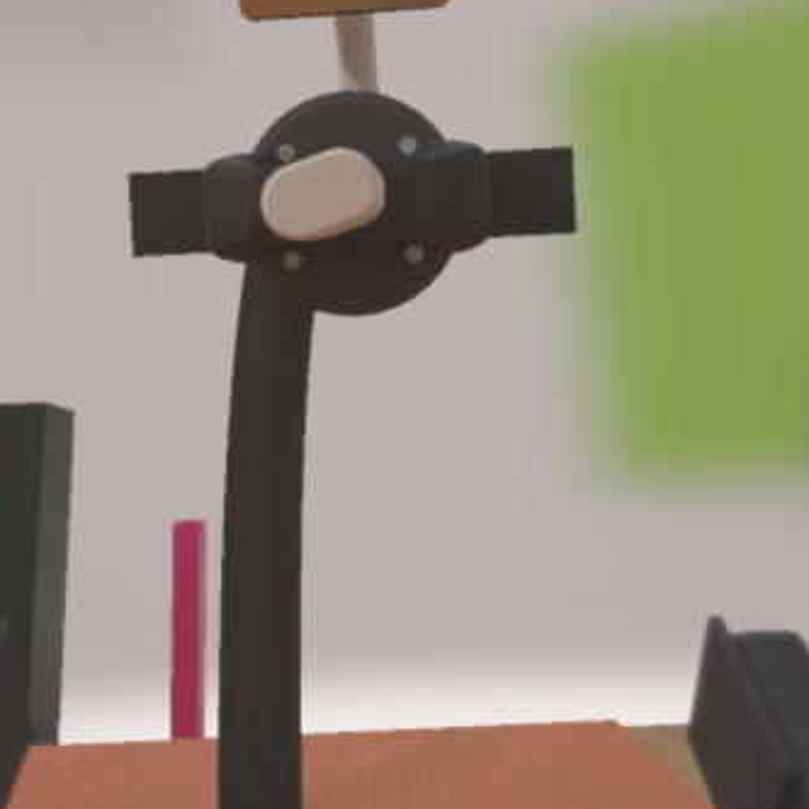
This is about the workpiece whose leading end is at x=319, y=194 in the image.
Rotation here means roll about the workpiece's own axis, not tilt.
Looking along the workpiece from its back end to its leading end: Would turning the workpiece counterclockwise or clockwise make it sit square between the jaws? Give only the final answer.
Counterclockwise
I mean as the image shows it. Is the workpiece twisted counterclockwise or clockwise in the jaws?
Counterclockwise
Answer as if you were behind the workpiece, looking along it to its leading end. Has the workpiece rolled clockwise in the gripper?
Yes
